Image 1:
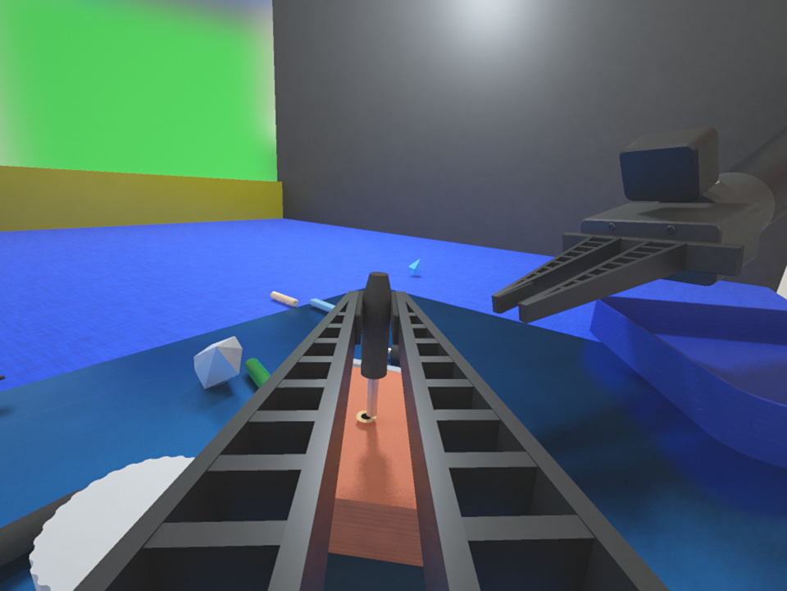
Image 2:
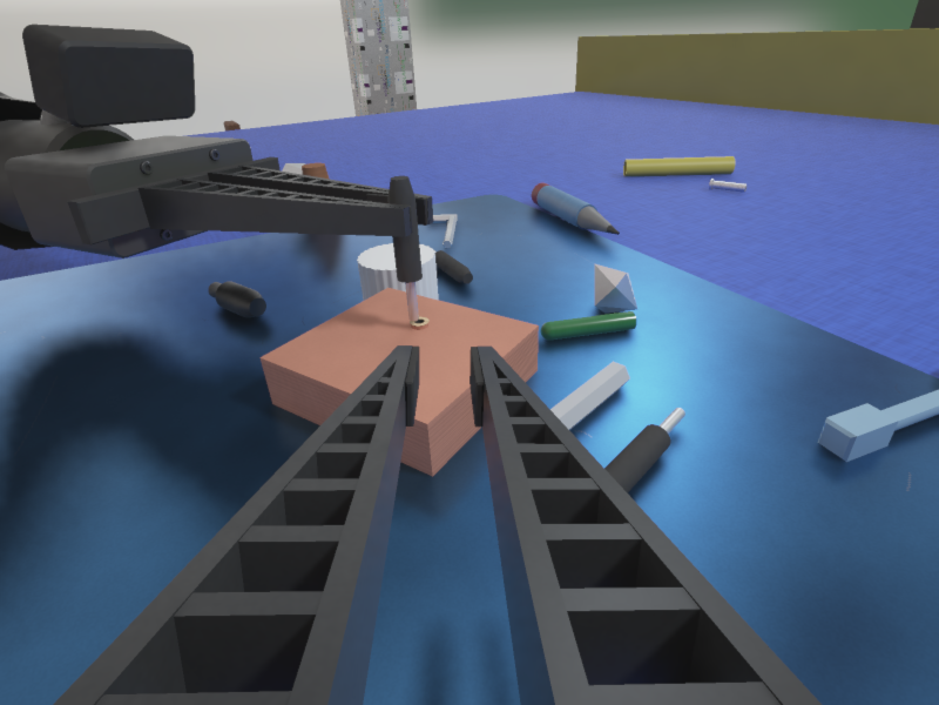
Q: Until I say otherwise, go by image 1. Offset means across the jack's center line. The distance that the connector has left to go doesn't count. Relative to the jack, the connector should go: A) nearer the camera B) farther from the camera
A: B
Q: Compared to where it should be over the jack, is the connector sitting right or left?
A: right
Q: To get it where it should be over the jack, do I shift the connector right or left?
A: left
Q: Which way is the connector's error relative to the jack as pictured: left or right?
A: Right
